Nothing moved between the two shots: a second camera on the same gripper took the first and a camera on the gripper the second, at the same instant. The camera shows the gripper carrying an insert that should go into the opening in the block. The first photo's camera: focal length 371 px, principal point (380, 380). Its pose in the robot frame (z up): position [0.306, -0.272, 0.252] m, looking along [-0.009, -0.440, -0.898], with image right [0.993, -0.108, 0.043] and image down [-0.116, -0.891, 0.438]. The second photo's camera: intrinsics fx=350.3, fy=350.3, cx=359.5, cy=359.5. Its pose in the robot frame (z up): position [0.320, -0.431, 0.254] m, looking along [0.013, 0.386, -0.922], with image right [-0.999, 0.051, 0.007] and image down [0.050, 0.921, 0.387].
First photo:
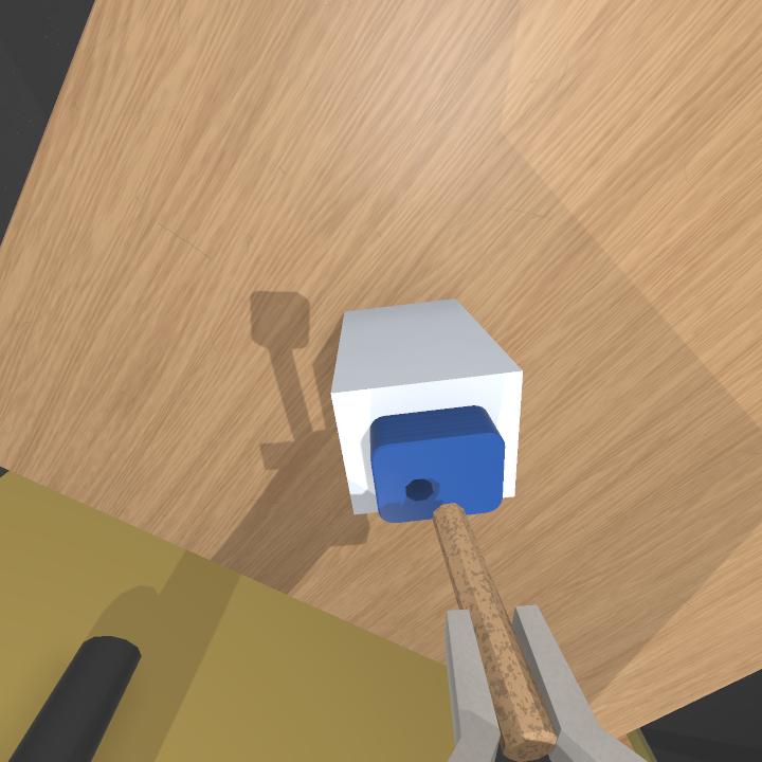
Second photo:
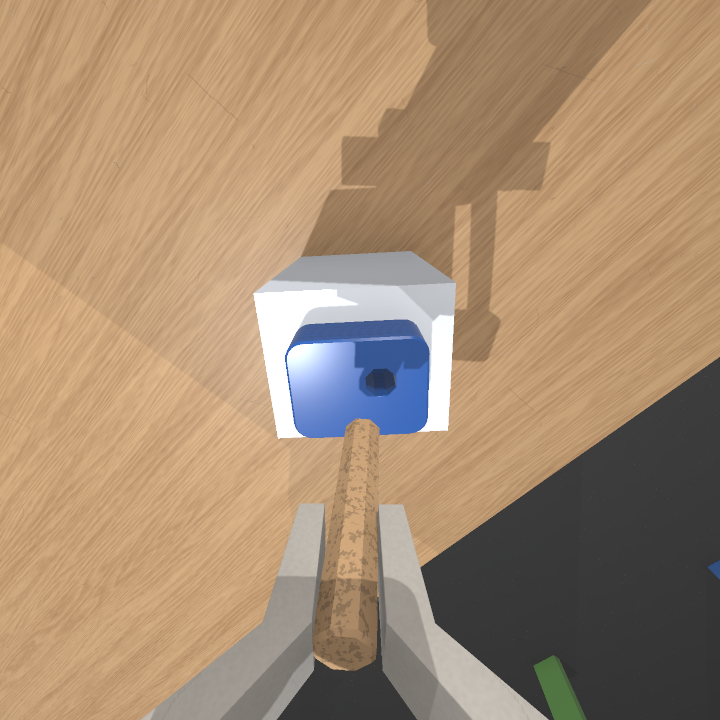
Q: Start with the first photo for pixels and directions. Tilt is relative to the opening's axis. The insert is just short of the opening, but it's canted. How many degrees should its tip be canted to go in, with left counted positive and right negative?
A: -3.7°

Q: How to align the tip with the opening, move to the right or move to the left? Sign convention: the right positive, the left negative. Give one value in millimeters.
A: -8

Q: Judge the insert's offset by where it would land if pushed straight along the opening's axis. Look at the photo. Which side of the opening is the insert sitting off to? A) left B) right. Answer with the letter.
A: B

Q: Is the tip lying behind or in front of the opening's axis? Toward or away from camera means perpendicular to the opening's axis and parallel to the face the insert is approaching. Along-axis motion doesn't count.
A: In front

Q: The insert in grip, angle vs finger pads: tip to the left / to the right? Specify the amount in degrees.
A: 3.6° left

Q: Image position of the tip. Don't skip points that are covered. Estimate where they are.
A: (447, 513)

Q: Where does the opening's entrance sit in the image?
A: (419, 490)

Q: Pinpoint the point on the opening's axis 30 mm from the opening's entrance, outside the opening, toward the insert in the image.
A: (432, 556)

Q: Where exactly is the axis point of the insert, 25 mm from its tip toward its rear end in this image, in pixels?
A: (472, 581)

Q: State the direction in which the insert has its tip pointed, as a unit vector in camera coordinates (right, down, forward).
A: [-0.11, -0.43, 0.90]

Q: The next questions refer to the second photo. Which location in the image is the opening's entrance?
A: (380, 382)

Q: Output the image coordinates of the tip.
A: (362, 431)

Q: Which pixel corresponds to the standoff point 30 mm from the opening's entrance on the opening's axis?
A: (387, 431)

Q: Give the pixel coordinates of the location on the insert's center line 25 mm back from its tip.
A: (357, 490)

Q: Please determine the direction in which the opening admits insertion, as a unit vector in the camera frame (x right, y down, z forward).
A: [-0.01, -0.39, 0.92]

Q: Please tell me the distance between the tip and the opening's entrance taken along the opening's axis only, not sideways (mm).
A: 20

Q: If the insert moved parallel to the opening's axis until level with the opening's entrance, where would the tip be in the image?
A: (361, 400)

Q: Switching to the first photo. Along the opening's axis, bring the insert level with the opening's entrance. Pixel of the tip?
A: (437, 474)
